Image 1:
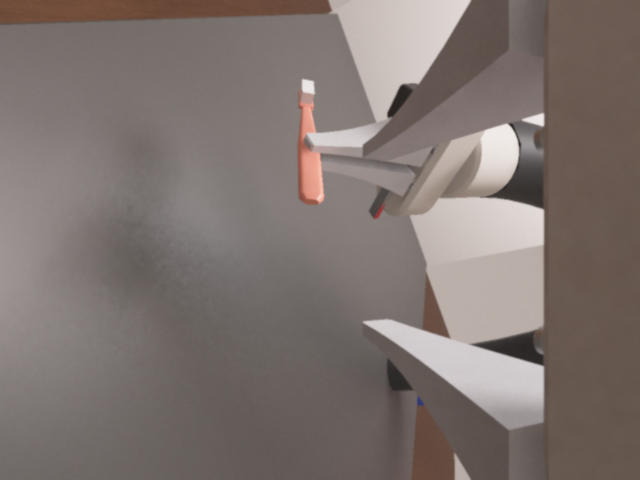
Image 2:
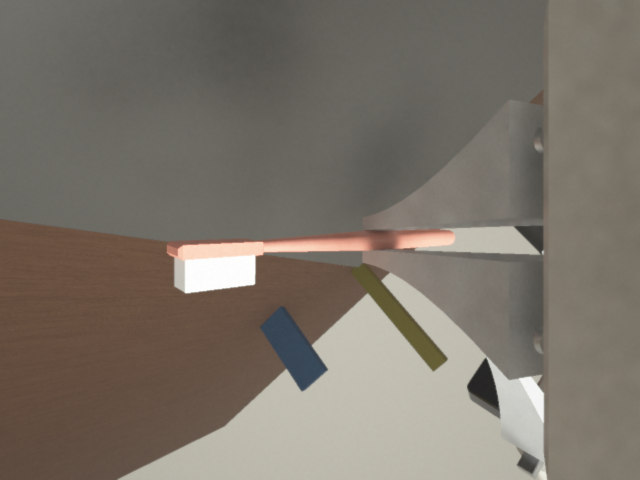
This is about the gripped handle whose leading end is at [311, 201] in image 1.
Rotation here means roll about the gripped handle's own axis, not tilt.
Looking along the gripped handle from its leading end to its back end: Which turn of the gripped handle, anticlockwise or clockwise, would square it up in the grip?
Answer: Clockwise
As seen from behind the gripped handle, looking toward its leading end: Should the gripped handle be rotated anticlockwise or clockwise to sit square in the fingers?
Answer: Anticlockwise
